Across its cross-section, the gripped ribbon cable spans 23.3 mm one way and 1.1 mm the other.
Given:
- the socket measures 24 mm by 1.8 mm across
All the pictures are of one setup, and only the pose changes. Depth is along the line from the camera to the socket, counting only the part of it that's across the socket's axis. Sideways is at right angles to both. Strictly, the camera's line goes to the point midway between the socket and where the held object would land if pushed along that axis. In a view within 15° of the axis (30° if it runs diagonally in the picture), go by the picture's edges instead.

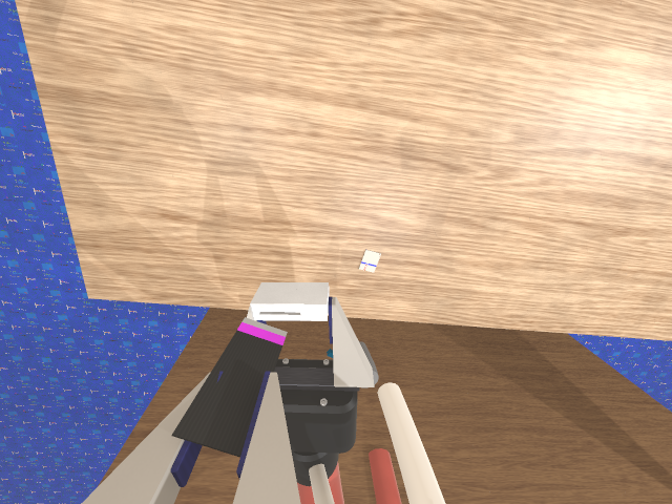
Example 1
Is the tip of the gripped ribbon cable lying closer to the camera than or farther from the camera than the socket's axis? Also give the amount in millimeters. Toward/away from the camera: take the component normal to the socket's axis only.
Closer, 1 mm
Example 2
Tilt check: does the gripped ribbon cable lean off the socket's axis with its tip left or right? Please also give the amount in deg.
Right, 2.5°
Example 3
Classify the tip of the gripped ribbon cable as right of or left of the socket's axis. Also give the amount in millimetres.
Left, 5 mm
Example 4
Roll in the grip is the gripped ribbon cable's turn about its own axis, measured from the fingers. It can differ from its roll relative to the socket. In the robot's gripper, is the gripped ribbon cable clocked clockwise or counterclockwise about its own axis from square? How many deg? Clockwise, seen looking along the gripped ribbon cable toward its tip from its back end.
Clockwise, 21.4°
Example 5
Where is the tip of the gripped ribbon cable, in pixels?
(266,325)
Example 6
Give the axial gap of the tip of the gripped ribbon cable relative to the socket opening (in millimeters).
14 mm

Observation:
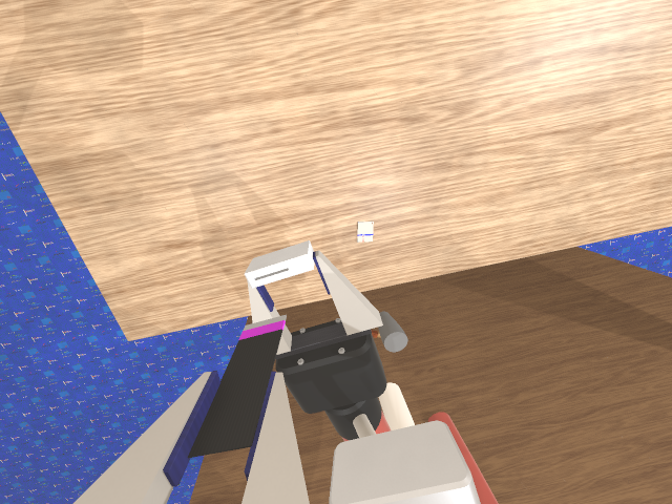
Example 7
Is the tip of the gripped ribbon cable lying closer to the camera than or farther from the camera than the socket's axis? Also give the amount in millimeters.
Farther, 4 mm
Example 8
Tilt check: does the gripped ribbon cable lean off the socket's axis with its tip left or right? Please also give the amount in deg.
Right, 1.6°
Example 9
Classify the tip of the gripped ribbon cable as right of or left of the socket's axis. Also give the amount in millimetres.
Right, 6 mm
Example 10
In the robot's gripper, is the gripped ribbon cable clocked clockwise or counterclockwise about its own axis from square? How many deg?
Counterclockwise, 18.0°
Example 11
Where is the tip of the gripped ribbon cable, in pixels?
(265,320)
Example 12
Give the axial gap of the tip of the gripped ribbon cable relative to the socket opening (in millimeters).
40 mm

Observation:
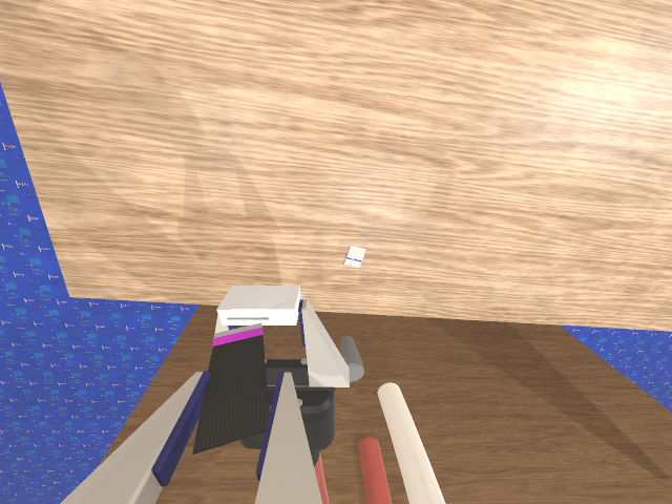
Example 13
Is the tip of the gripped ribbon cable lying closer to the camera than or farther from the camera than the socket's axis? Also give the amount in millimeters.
Closer, 3 mm
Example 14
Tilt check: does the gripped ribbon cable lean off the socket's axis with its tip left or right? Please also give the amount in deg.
Left, 12.8°
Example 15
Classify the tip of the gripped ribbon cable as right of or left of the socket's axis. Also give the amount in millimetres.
Left, 2 mm
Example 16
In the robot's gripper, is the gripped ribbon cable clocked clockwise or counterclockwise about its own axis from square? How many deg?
Counterclockwise, 2.9°
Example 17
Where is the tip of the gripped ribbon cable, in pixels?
(239,328)
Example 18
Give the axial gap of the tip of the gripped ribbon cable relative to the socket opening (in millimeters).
12 mm

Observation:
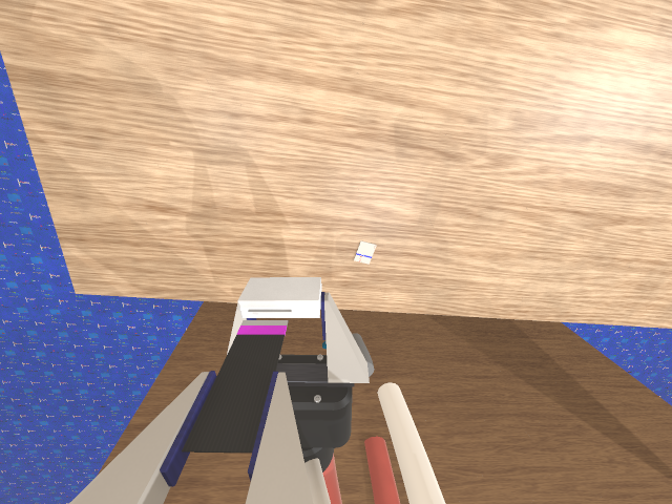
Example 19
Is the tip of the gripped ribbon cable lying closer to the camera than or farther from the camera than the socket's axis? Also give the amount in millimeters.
0 mm
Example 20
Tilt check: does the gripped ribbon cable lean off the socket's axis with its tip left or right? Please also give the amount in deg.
0.0°
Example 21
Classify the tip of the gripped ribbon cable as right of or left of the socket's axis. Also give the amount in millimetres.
0 mm
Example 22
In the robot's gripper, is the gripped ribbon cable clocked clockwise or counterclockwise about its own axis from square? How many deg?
0.0°
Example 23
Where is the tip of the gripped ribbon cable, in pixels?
(265,320)
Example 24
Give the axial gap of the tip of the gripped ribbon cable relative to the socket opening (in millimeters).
8 mm

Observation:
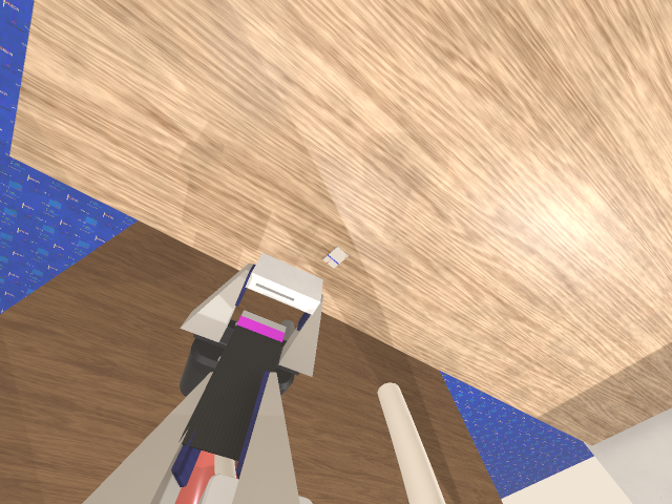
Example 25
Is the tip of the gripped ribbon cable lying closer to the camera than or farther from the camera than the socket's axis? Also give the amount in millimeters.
0 mm
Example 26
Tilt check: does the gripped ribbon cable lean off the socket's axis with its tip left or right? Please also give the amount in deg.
0.0°
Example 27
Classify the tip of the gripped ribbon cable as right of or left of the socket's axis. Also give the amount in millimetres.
0 mm
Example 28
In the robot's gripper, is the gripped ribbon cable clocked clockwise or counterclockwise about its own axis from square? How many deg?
Clockwise, 28.5°
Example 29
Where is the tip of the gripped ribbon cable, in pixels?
(265,319)
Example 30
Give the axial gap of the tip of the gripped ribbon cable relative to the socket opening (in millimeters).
22 mm

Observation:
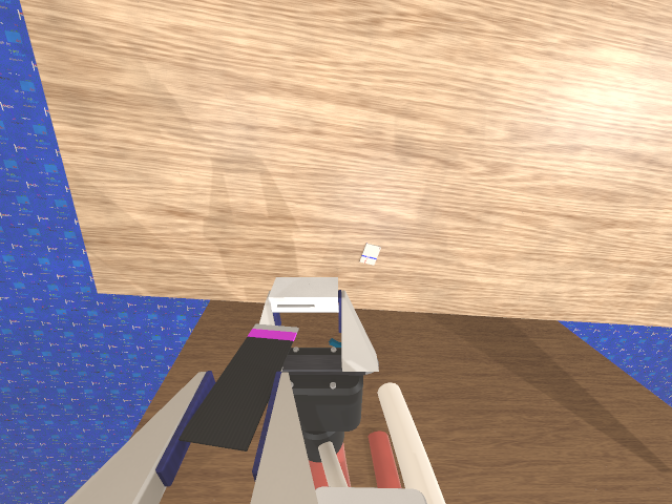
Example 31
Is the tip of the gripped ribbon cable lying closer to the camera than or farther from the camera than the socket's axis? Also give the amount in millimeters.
Closer, 7 mm
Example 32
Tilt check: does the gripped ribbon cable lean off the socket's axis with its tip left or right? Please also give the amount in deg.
Right, 8.5°
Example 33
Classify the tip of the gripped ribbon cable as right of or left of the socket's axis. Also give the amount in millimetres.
Left, 7 mm
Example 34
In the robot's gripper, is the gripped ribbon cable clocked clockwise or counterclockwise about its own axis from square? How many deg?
Clockwise, 0.4°
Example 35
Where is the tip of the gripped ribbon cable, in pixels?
(277,326)
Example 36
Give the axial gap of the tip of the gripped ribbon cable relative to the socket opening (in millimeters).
28 mm

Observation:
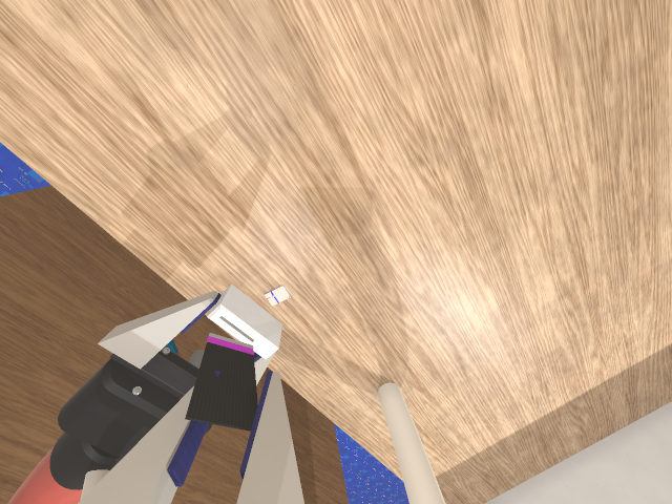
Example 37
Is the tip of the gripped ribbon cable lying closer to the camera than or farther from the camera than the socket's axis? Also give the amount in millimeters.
Closer, 2 mm
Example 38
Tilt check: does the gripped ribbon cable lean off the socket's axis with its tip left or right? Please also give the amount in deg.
Left, 7.2°
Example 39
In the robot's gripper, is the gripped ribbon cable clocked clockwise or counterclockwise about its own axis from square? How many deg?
Clockwise, 27.1°
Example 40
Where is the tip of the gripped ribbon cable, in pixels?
(231,340)
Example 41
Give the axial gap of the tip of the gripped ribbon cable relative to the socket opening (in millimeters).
12 mm

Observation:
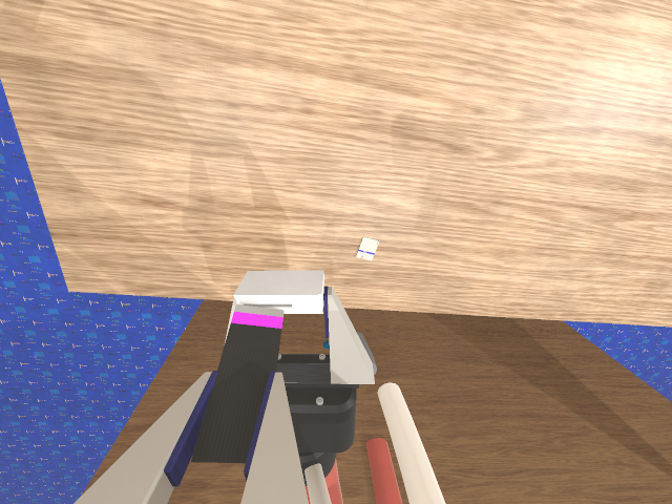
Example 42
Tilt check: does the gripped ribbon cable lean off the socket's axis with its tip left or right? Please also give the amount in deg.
Left, 8.9°
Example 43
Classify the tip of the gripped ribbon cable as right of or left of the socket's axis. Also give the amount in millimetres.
Left, 3 mm
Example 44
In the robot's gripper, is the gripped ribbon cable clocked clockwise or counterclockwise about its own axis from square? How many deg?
Clockwise, 15.6°
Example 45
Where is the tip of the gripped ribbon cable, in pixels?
(260,307)
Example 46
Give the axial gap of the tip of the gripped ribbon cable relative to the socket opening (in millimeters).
2 mm
